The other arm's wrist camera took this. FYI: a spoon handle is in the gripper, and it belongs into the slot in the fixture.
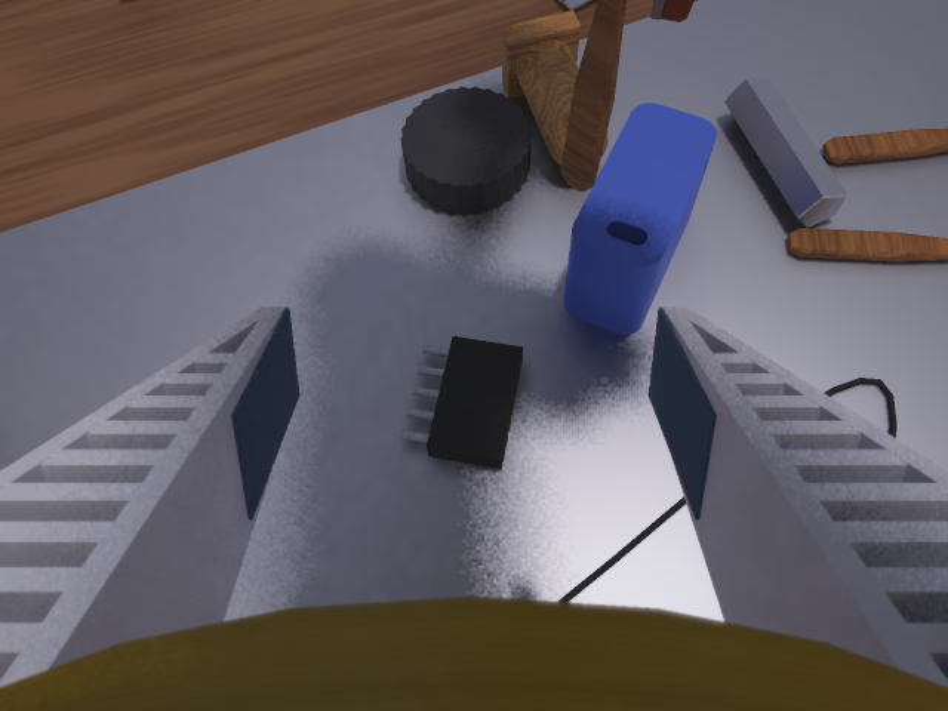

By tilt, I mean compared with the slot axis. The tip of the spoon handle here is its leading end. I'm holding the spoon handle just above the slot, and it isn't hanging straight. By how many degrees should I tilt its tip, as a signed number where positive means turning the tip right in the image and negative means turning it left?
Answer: 3°
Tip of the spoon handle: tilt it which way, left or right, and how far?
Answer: 3° to the right
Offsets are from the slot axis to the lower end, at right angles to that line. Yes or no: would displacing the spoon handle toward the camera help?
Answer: Yes
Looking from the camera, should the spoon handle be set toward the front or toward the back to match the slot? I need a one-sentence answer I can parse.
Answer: It should be set toward the front.
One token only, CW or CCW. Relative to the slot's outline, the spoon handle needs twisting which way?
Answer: CCW
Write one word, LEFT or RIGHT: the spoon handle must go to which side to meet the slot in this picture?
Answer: RIGHT
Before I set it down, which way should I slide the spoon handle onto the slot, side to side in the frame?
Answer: Right
